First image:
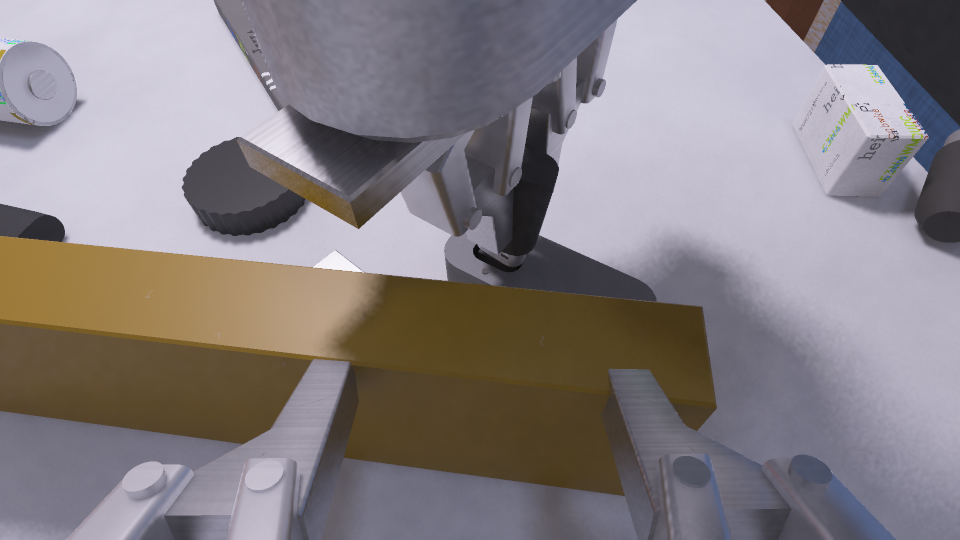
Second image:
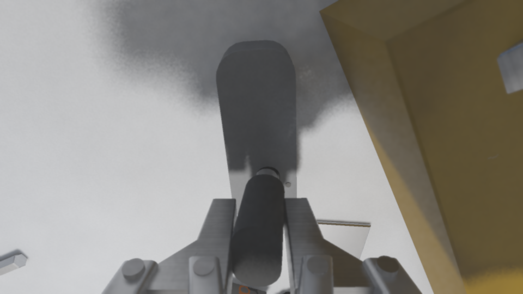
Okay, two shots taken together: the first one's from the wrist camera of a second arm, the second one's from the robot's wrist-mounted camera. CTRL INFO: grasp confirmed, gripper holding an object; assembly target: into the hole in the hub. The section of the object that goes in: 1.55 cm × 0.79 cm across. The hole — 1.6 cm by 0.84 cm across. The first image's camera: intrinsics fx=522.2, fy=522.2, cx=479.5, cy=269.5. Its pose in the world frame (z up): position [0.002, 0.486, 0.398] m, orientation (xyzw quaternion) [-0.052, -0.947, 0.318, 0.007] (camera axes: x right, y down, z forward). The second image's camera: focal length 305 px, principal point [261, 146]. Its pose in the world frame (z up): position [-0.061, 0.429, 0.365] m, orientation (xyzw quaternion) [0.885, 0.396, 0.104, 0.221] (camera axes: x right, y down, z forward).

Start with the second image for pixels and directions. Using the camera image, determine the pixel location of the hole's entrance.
[268, 185]

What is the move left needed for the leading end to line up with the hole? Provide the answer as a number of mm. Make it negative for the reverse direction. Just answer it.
-0.7

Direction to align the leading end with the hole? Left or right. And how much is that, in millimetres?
0.7 mm right

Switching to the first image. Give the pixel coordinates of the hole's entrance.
[497, 255]

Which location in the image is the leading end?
[500, 249]

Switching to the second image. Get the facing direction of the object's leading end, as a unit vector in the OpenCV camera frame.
[0.09, -0.37, 0.92]

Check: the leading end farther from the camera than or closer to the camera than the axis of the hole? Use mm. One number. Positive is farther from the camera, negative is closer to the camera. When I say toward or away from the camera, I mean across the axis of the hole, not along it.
-0.5

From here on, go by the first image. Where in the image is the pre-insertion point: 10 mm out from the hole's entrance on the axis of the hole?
[497, 233]

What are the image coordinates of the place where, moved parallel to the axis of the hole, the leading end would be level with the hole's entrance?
[500, 254]

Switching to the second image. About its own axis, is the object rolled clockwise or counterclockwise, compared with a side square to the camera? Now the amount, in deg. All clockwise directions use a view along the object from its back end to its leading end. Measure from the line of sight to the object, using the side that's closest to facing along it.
7° counterclockwise

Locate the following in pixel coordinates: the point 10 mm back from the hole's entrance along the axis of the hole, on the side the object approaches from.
[269, 203]

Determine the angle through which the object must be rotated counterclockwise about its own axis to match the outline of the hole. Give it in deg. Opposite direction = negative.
3

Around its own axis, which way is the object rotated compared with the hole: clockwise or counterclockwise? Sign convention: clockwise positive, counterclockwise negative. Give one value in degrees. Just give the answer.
3

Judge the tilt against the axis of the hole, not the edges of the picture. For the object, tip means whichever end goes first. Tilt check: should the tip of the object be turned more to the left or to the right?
left

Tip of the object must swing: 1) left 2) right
1

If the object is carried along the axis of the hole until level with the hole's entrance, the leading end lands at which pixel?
[266, 184]

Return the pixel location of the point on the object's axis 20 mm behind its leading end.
[261, 222]

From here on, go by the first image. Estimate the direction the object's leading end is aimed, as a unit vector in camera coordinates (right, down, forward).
[-0.13, 0.61, 0.78]

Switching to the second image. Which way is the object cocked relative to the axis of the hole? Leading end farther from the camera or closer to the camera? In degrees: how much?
7° farther

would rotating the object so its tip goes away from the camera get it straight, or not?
no

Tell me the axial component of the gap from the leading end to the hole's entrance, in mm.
2.3

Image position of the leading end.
[266, 188]

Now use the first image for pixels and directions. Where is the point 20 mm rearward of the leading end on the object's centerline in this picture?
[512, 201]
